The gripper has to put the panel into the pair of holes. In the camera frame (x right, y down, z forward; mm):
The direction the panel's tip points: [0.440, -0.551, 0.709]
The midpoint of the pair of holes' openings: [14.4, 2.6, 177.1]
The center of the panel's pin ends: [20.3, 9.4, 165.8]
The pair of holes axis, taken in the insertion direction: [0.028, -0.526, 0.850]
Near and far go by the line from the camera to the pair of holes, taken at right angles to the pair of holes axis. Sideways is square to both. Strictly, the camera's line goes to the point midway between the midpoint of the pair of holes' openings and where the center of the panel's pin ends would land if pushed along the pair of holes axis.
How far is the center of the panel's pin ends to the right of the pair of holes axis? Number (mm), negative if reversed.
6.1

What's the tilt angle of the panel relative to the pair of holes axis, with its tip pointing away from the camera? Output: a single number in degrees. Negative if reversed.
-2.3

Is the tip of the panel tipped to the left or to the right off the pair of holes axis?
Right
